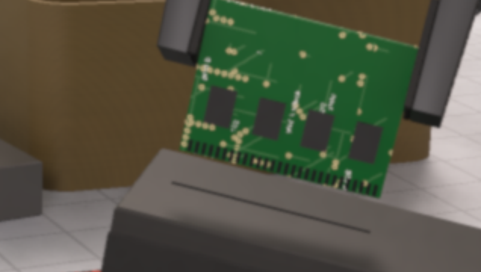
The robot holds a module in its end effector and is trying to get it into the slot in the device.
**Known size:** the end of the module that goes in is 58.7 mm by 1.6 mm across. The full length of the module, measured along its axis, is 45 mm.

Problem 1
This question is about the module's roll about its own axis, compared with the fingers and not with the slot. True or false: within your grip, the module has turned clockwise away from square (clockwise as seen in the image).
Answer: False
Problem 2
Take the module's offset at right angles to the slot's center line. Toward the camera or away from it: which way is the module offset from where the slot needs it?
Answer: Toward
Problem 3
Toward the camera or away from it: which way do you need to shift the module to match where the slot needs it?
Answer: Away
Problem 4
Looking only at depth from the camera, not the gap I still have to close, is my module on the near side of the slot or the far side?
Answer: It's on the near side.
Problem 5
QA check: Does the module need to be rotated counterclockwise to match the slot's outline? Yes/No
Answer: No
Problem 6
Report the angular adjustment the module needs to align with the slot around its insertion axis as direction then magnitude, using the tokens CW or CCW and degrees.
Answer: CW 4
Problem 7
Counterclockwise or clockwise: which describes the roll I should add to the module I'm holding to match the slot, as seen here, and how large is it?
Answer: Clockwise, 4°.
